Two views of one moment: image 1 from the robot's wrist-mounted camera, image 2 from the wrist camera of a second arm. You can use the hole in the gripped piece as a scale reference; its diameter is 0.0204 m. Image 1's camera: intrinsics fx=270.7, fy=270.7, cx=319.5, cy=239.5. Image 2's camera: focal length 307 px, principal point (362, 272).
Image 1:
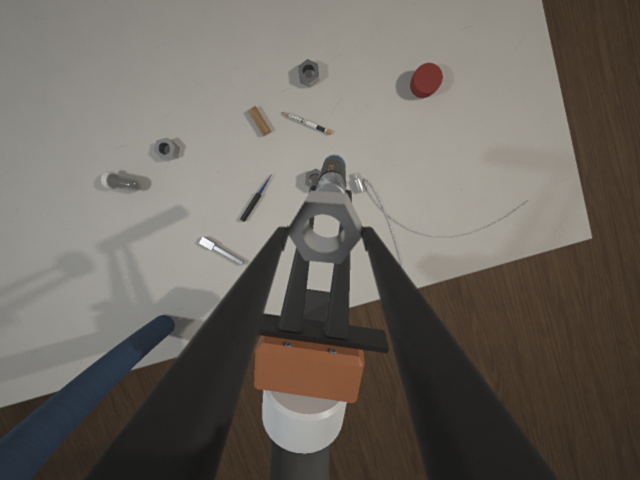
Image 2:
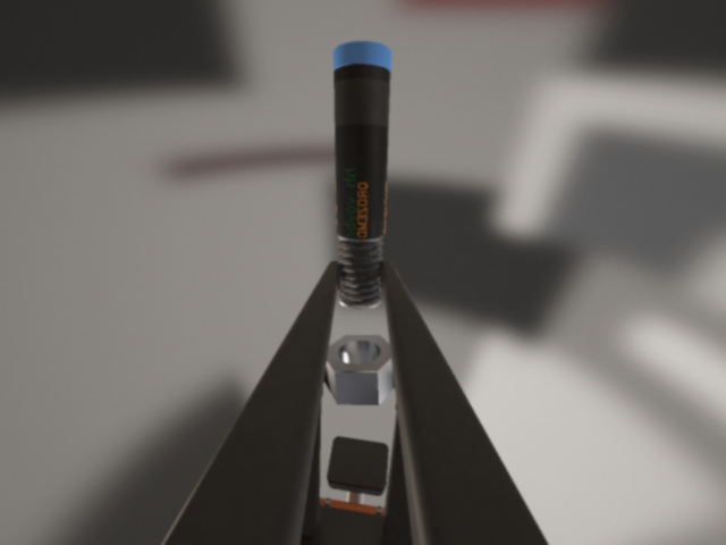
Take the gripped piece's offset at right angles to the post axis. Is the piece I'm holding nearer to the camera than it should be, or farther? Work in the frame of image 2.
It's nearer than it should be.
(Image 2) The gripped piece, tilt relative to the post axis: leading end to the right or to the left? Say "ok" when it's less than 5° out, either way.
ok
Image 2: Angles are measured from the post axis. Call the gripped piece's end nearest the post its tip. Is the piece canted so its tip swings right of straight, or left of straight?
Left
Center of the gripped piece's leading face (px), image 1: (327, 220)
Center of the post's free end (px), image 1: (329, 199)
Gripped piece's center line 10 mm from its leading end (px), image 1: (325, 228)
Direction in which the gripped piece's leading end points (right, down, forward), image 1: [0.14, -0.46, 0.88]
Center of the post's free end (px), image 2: (360, 301)
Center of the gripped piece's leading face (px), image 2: (359, 351)
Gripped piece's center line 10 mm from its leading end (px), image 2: (360, 369)
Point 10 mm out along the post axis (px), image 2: (360, 320)
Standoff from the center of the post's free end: 24 mm
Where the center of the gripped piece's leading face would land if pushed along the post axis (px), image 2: (359, 304)
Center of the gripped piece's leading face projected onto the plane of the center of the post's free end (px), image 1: (329, 205)
